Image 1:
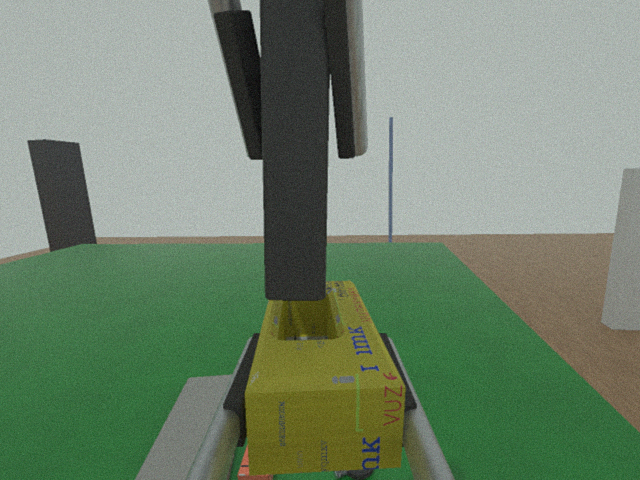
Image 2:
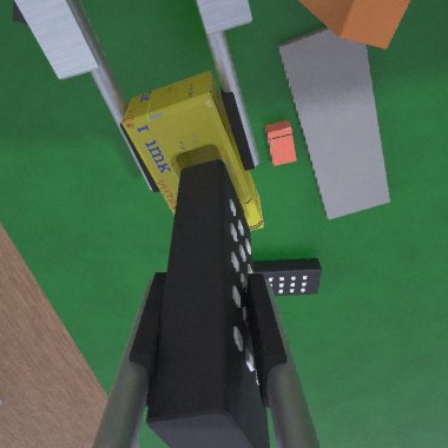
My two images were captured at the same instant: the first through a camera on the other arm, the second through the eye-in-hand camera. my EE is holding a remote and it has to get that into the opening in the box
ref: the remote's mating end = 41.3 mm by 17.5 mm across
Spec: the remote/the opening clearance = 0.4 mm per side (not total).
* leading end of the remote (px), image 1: [297, 278]
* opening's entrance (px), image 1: [306, 307]
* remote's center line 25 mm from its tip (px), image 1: [297, 205]
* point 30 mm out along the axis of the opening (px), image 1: [305, 224]
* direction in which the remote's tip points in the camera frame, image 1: [-0.01, 0.98, 0.19]
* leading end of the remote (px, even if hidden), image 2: [217, 202]
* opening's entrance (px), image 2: [211, 190]
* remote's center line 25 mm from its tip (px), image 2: [216, 249]
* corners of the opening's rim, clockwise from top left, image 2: [173, 158], [215, 145], [246, 218], [209, 228]
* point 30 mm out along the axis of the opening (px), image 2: [211, 241]
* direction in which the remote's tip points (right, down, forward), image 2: [0.01, -0.58, 0.81]
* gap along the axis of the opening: 11.3 mm
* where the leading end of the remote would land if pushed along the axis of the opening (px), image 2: [217, 185]
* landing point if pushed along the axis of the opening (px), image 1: [298, 309]

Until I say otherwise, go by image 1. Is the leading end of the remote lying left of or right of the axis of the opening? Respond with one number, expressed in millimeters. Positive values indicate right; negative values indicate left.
-3.0

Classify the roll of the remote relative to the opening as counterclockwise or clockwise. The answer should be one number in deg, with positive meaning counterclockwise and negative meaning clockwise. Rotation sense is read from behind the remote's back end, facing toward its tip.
-1.8

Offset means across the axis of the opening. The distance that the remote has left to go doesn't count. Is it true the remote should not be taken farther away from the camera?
No

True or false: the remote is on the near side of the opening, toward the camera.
True

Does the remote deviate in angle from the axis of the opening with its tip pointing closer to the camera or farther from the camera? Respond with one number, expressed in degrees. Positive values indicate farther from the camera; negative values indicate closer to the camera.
-0.4

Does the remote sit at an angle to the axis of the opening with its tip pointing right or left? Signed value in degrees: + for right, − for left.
-0.8

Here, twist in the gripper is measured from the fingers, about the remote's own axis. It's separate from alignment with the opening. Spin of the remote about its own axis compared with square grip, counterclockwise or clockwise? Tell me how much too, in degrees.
19.2 deg counterclockwise
